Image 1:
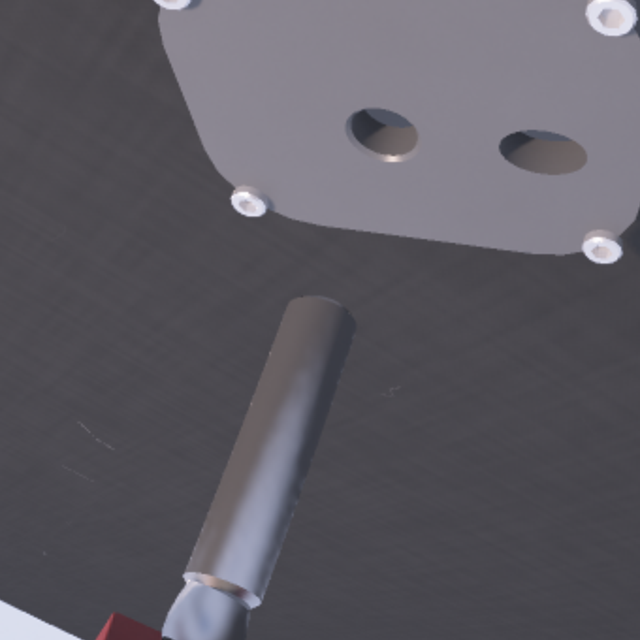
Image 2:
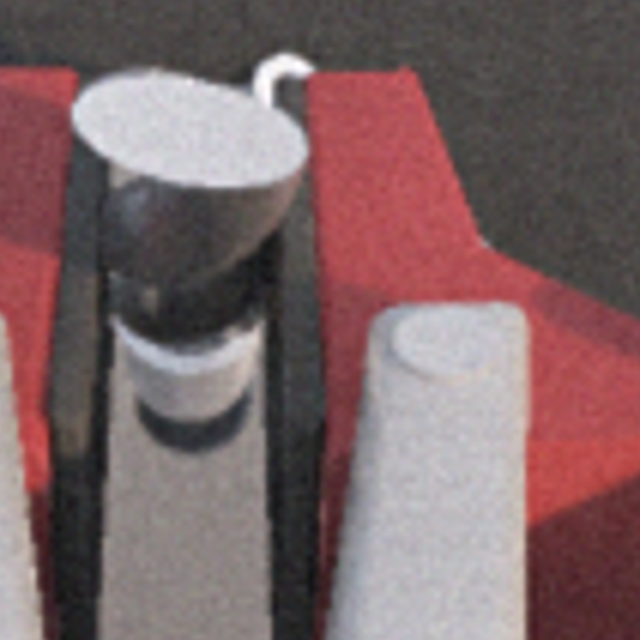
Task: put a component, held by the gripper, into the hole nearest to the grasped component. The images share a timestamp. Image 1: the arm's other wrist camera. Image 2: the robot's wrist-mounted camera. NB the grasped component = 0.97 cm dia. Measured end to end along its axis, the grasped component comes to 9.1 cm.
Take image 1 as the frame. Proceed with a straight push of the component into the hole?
Yes. It's lined up and straight, so guide it straight in.
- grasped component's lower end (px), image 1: (323, 312)
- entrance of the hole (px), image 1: (383, 135)
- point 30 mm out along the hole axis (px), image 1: (327, 298)
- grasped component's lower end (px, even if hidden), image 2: (189, 363)
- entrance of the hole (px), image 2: (189, 398)
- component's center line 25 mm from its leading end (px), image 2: (189, 327)
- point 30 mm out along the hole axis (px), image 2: (190, 366)
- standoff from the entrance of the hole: 32.1 mm
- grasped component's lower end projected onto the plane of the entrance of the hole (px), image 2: (188, 398)
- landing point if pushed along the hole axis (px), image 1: (383, 136)
